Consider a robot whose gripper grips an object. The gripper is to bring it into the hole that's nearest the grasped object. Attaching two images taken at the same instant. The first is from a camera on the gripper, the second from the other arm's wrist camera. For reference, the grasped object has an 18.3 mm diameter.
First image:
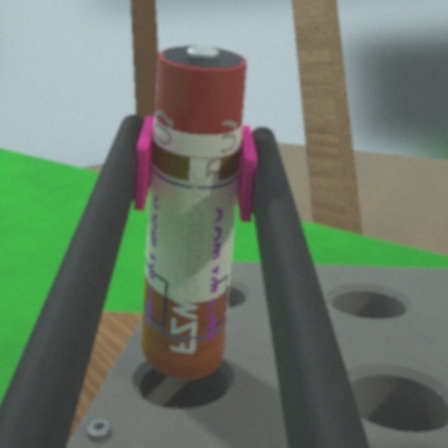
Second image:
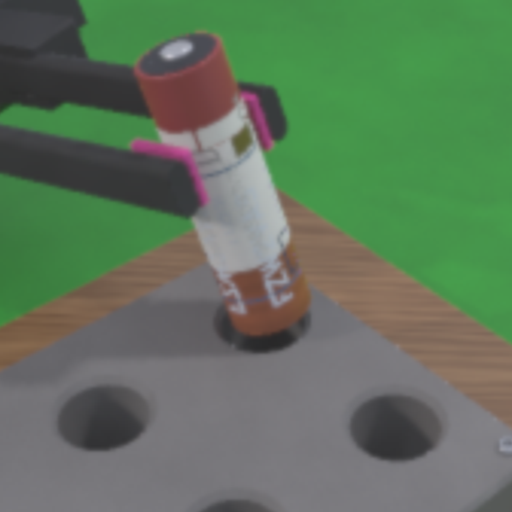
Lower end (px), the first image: (182, 345)
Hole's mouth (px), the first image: (183, 376)
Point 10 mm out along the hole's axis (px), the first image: (180, 325)
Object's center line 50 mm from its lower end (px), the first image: (197, 125)
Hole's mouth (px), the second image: (262, 319)
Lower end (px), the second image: (272, 308)
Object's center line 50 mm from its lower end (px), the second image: (200, 116)
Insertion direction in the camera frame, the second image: [-0.03, 0.88, 0.47]
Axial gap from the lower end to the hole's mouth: 4.7 mm
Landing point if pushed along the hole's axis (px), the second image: (272, 325)
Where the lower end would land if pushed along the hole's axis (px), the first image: (183, 368)
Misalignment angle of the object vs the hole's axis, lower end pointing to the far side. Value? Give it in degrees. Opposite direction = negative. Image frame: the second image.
-4
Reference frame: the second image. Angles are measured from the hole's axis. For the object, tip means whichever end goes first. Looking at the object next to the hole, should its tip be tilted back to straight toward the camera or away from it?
Its tip should be tilted back away from the camera.
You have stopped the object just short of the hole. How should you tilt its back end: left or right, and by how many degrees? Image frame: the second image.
Right, 17°
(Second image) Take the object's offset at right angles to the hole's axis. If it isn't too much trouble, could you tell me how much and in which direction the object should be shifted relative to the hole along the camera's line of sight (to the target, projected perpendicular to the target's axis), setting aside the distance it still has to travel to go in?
1.9 mm away from the camera
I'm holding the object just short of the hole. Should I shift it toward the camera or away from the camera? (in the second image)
I should shift it away from the camera.
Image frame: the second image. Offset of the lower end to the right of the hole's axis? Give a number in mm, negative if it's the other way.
+2.1
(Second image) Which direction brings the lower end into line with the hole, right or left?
Left
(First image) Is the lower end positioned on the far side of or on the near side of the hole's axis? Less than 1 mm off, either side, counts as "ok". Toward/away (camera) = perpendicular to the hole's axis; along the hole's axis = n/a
Far side
